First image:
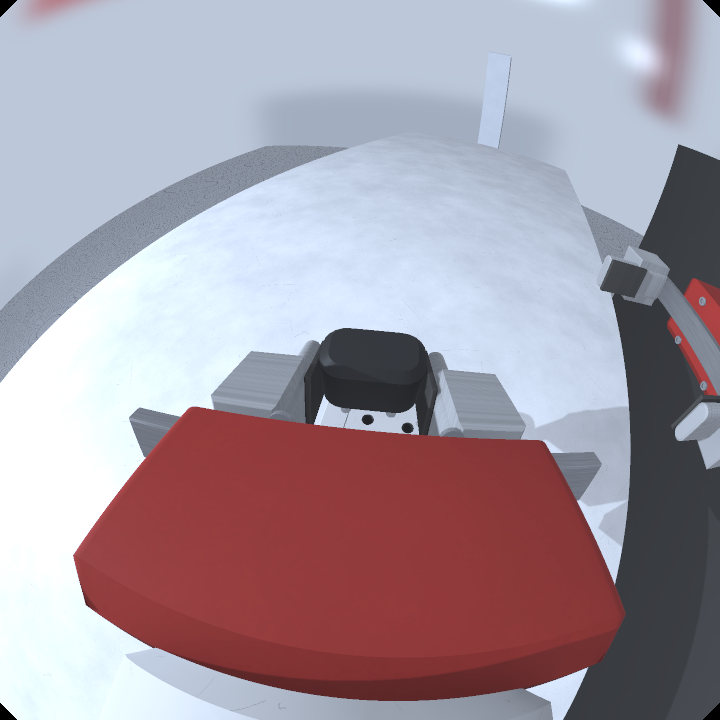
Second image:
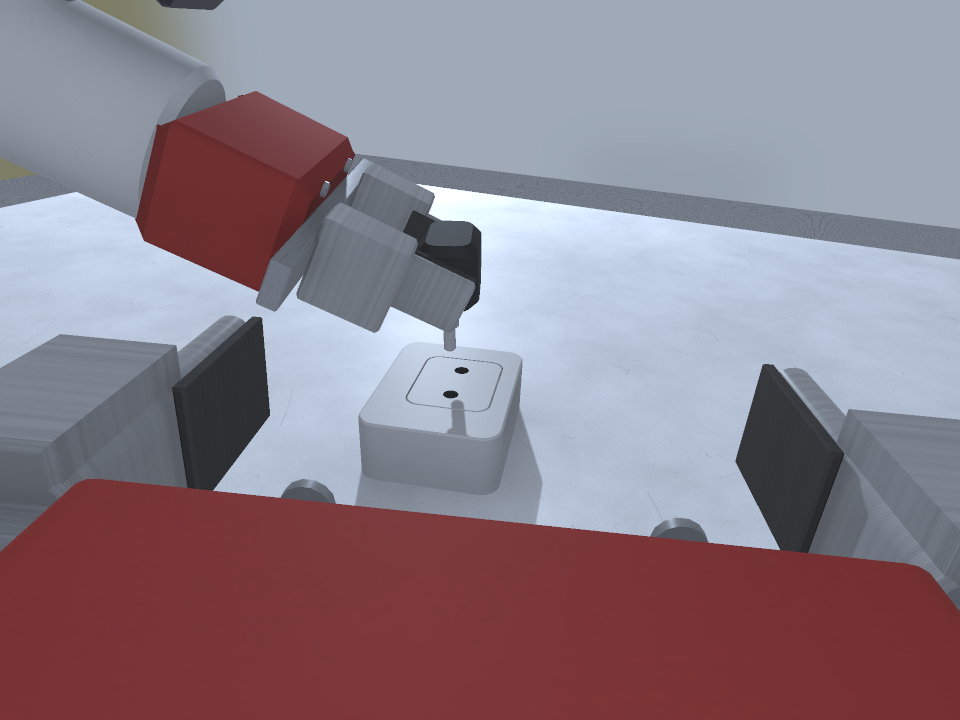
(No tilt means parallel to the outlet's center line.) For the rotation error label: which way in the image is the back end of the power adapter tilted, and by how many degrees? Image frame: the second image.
Left, 1.6°
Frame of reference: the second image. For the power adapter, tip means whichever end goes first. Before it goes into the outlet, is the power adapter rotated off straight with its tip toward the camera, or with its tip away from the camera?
It's rotated with its tip away from the camera.
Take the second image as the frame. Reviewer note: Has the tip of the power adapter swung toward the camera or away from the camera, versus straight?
The tip has swung 1.5° away from the camera.
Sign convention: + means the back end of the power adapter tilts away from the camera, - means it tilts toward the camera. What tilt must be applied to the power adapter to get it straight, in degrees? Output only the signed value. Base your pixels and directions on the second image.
+1.5
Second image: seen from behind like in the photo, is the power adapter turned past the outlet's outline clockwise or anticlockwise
anticlockwise
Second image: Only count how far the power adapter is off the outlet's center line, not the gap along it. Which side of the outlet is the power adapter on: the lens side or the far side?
the far side
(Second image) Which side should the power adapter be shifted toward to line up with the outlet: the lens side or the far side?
the lens side
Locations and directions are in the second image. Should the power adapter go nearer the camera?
Yes
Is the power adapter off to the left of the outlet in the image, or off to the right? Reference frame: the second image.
It's off to the left.
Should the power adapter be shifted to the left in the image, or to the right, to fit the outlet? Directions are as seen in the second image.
It should be shifted to the right.
